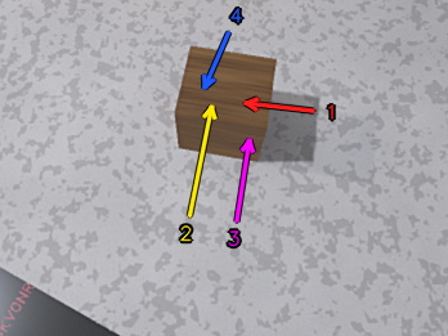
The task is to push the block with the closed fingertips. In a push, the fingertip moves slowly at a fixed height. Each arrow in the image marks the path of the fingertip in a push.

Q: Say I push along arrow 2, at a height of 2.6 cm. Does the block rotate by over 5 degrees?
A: Yes.
